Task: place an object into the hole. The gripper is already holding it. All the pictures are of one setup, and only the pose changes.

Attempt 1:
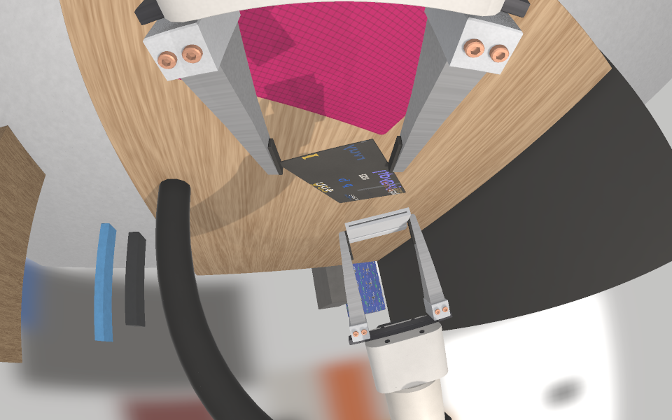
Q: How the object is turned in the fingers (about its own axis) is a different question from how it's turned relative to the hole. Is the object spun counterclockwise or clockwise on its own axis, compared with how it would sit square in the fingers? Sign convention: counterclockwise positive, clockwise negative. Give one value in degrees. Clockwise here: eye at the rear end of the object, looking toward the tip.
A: +1

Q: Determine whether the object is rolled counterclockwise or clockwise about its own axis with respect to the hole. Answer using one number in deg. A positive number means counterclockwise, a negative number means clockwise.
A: -11

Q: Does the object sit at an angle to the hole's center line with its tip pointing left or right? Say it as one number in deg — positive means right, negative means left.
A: +18

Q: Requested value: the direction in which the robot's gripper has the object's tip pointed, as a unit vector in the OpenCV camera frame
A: [0.41, 0.23, 0.88]

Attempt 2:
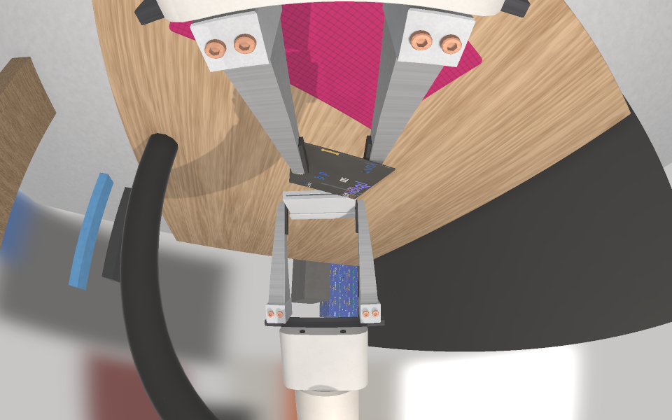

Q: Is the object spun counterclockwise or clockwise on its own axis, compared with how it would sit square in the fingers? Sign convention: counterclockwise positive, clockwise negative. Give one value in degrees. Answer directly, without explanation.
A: -14

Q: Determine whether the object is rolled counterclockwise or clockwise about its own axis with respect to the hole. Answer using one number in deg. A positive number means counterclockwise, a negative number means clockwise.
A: -13

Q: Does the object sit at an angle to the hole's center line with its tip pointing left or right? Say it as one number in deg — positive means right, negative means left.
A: -9

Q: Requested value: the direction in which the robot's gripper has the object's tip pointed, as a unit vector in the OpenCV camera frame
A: [-0.18, 0.14, 0.97]

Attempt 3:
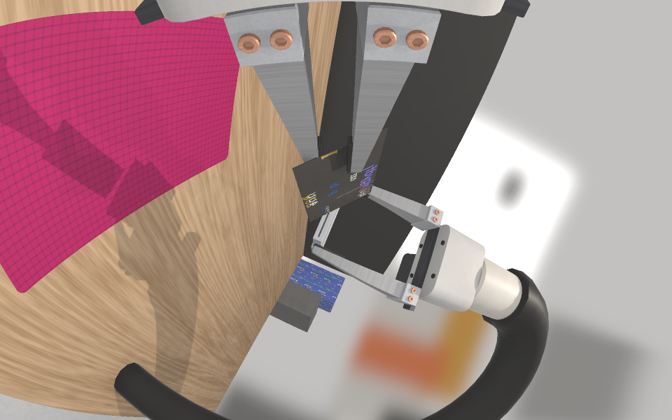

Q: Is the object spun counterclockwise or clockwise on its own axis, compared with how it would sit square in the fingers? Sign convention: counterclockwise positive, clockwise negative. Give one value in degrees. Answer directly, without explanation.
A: +26

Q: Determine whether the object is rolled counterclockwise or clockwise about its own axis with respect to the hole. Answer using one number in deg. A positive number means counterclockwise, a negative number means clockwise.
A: -41

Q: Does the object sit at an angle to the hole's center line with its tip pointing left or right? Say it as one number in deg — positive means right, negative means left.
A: +5

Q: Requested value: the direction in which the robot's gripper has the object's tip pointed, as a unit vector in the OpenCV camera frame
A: [0.01, 0.34, 0.94]
